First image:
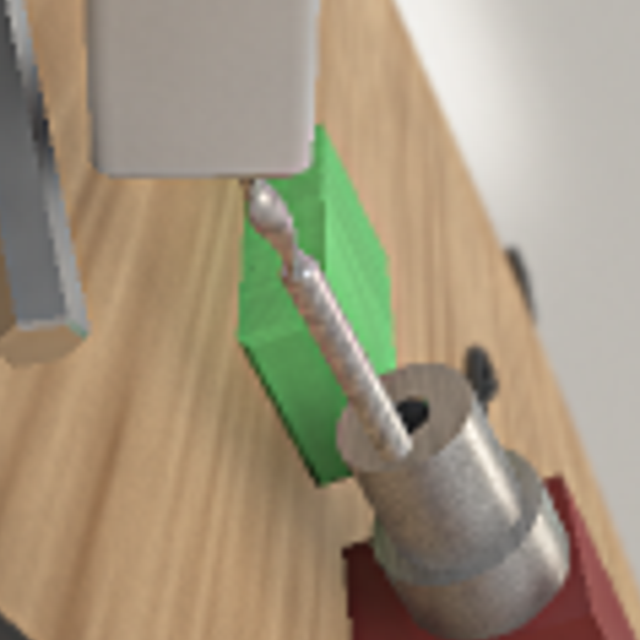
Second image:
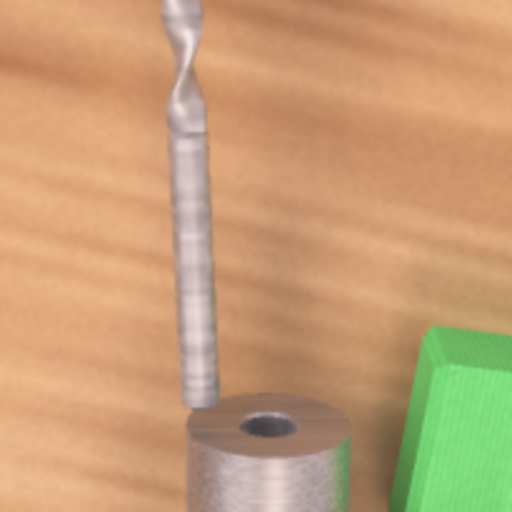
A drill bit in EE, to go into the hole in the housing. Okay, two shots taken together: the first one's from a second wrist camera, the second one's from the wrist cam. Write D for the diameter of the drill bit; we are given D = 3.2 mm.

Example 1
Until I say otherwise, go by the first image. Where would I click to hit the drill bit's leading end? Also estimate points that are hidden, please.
(396, 449)
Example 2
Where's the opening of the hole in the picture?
(403, 416)
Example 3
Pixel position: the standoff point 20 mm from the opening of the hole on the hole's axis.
(316, 255)
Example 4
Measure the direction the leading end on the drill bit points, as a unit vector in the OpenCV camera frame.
[0.41, 0.62, 0.67]
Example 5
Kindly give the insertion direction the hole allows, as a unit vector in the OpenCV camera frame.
[0.43, 0.65, 0.63]
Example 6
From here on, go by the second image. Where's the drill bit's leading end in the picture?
(200, 403)
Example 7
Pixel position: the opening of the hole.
(268, 424)
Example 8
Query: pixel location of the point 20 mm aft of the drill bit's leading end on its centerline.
(189, 166)
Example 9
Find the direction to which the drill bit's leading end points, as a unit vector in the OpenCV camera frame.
[0.05, 0.94, 0.33]
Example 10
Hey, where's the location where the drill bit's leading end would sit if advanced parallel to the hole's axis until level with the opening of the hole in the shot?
(200, 420)
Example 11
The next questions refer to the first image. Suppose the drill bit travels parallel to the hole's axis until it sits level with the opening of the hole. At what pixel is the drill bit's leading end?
(402, 460)
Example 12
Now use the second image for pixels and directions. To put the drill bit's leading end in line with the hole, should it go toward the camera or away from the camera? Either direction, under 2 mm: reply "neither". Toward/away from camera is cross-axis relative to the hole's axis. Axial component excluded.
neither
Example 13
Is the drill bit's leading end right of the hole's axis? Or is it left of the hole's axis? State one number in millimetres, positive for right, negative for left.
-5.5
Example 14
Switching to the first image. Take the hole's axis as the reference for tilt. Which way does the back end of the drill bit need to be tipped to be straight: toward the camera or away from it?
The back end needs to be tipped away from the camera.
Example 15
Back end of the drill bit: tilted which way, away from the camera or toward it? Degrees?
Toward the camera, 3°
